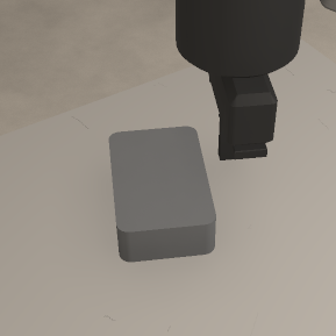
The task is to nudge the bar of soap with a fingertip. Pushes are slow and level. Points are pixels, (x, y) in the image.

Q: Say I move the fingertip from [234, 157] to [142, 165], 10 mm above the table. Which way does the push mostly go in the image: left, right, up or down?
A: left

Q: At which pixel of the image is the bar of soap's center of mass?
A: [159, 190]

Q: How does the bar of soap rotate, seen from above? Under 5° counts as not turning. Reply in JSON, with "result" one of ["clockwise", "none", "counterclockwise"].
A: {"result": "counterclockwise"}
